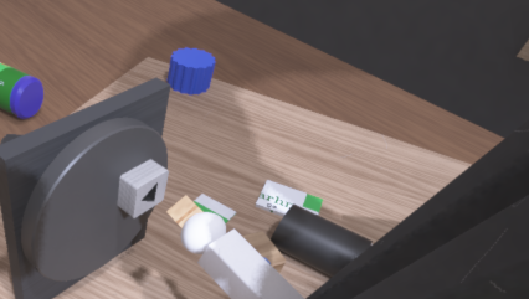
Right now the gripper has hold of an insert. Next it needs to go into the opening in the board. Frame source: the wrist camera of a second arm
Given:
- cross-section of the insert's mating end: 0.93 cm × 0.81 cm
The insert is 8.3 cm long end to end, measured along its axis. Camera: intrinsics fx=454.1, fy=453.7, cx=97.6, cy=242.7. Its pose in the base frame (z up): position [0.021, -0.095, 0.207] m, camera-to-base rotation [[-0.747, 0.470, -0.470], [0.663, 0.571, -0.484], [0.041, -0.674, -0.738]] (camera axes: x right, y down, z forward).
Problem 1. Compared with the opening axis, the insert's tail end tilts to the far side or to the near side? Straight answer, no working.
far side
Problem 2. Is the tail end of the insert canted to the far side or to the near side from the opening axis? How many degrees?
6° to the far side
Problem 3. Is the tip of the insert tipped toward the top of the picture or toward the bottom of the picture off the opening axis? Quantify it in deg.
10° up
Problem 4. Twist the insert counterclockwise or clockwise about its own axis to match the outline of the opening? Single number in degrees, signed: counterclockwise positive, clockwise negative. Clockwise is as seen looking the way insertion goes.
1
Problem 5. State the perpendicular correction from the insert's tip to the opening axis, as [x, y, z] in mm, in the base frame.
[0.1, 0.0, -3.1]
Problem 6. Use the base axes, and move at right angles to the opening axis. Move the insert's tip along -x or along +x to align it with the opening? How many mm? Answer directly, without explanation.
0.1 mm +x
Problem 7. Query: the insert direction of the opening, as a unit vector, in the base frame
[0.00, -1.00, 0.00]
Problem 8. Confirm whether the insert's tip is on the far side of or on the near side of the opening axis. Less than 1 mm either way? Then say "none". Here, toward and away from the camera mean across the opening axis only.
near side
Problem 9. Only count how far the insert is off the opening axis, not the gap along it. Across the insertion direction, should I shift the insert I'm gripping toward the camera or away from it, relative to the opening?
I should shift it away from the camera.
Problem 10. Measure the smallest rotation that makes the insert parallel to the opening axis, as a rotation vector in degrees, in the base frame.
[11, 0, 3]
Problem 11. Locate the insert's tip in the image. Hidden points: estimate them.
(176, 205)
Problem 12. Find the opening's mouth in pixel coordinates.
(151, 194)
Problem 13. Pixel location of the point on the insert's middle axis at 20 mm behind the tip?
(214, 244)
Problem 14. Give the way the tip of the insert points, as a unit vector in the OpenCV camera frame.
[-0.60, -0.71, 0.37]
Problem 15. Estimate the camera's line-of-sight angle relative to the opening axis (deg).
62
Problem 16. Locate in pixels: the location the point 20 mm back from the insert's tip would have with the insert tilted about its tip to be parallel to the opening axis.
(220, 236)
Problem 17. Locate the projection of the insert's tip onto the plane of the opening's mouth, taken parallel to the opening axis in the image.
(152, 188)
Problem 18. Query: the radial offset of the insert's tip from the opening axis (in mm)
3.1
